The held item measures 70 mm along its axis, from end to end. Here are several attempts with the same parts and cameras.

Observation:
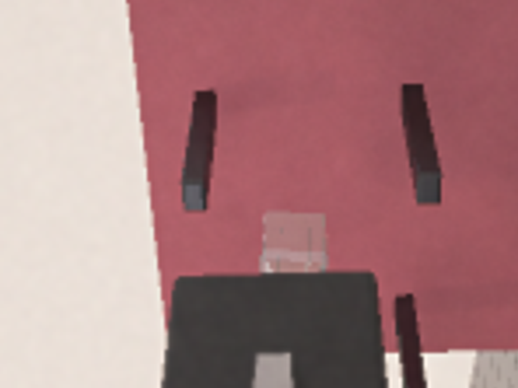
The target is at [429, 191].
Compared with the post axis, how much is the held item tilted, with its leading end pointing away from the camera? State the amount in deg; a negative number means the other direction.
6.9
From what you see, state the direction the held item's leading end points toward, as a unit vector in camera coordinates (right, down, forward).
[0.02, -0.53, 0.85]

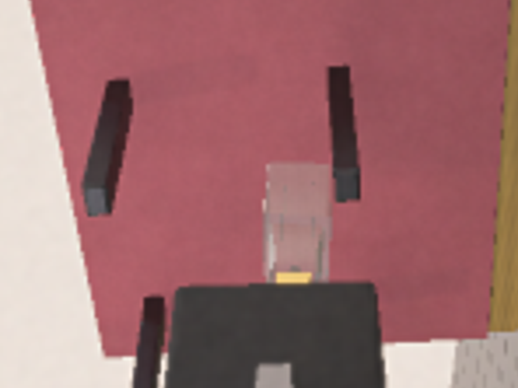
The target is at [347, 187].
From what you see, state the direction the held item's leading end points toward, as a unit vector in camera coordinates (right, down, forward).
[0.04, -0.66, 0.75]

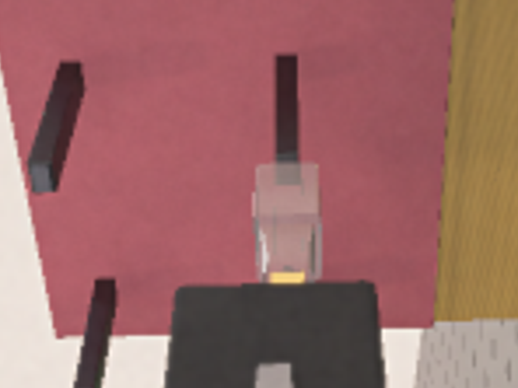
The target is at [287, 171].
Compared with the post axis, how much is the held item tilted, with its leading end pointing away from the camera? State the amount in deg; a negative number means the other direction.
0.0
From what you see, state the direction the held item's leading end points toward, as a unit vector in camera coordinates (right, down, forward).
[0.00, -0.66, 0.75]

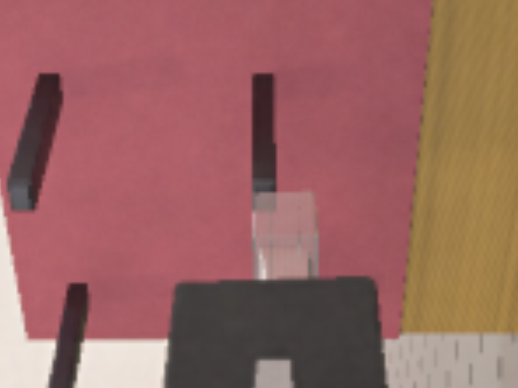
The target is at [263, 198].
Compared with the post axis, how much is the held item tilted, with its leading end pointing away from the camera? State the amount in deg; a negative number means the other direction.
7.1
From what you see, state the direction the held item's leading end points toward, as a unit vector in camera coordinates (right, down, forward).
[-0.01, -0.59, 0.81]

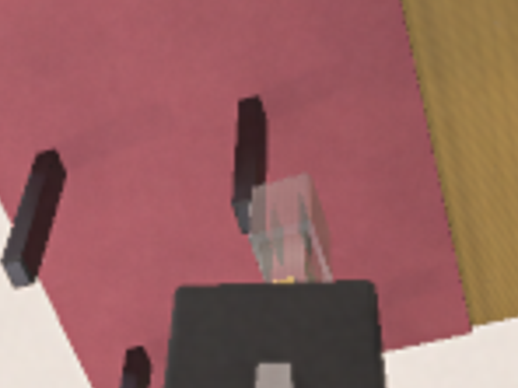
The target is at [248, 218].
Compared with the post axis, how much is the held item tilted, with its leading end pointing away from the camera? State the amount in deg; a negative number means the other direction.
2.0
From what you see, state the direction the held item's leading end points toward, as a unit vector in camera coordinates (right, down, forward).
[0.01, -0.62, 0.78]

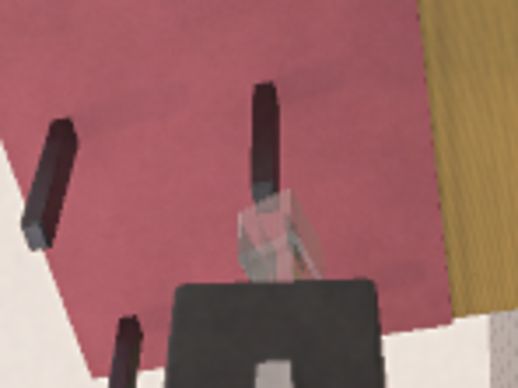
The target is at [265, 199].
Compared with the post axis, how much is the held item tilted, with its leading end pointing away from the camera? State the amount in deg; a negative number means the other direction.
6.1
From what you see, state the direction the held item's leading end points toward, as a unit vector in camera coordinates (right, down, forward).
[-0.03, -0.58, 0.82]

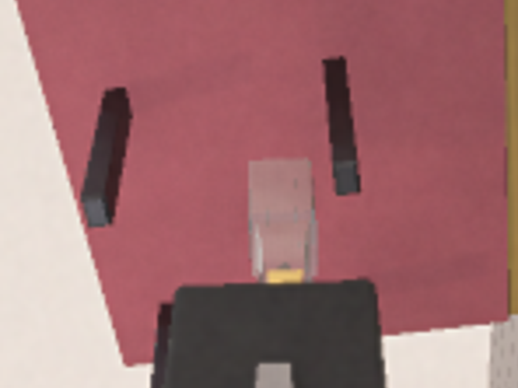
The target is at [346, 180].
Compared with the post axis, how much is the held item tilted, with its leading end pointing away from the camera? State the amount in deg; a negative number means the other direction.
-0.5
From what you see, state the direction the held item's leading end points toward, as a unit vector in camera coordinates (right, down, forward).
[-0.03, -0.67, 0.74]

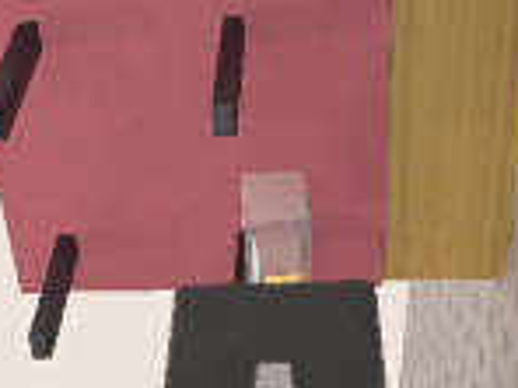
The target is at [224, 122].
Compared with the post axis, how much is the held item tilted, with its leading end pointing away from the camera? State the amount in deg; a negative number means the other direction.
2.1
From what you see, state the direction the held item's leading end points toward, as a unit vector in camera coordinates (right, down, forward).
[-0.05, -0.63, 0.77]
